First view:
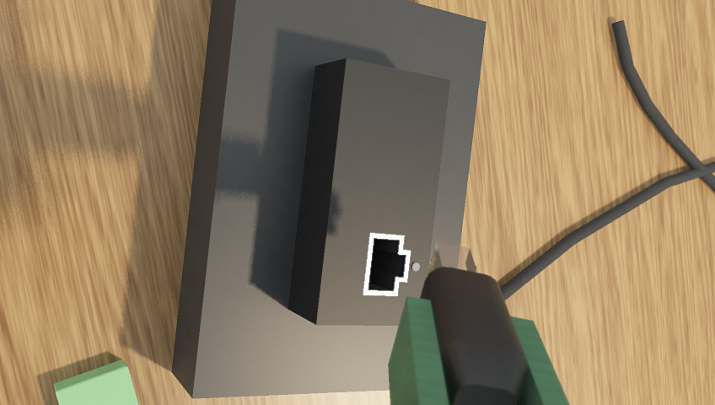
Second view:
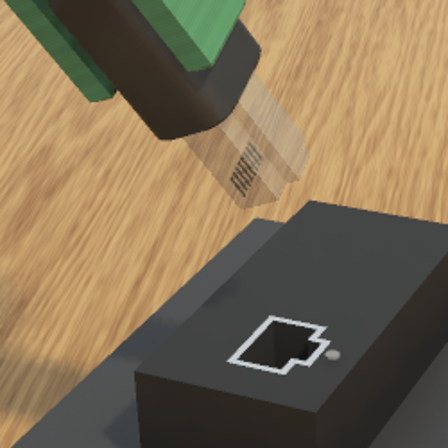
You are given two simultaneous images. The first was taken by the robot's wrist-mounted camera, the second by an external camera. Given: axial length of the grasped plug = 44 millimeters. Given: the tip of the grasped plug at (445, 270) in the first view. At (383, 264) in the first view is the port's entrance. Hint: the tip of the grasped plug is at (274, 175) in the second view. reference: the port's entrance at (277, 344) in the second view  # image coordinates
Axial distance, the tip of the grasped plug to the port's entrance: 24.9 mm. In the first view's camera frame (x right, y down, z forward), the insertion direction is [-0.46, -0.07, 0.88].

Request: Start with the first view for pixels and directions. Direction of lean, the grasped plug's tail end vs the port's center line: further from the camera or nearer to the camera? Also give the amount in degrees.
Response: Nearer, 22 degrees
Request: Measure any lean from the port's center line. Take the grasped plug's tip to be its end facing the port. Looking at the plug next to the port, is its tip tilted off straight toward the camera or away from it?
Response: Its tip is tilted off away from the camera.
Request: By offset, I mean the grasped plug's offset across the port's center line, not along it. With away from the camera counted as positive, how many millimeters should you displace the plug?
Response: 1.3 mm
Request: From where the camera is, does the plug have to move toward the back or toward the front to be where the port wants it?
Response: back
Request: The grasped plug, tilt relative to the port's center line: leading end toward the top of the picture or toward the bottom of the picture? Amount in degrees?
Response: Up, 25 degrees
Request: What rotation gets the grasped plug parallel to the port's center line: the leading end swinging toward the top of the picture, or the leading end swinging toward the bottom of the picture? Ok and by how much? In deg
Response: Down, 25 degrees
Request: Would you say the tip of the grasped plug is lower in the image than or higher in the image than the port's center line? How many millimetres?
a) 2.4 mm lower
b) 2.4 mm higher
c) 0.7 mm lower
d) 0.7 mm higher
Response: b
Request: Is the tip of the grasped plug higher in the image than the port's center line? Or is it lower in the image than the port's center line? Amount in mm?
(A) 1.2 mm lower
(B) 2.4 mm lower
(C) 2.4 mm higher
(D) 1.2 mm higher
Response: C
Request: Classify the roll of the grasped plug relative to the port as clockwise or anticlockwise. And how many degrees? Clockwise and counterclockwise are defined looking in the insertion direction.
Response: Clockwise, 1 degree
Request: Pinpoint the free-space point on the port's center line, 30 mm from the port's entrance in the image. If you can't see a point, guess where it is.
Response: (462, 288)
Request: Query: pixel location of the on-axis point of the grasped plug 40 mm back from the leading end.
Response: (475, 399)
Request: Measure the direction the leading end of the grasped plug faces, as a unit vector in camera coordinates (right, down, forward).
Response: [0.01, -0.37, 0.93]
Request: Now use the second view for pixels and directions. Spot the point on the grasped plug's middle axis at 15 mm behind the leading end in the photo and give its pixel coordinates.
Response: (211, 95)
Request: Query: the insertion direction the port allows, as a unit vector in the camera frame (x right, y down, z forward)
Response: [0.03, 0.87, 0.50]
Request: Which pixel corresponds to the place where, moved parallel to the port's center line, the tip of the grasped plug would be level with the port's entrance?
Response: (280, 334)
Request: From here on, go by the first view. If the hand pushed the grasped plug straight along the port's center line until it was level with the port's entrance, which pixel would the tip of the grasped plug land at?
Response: (382, 253)
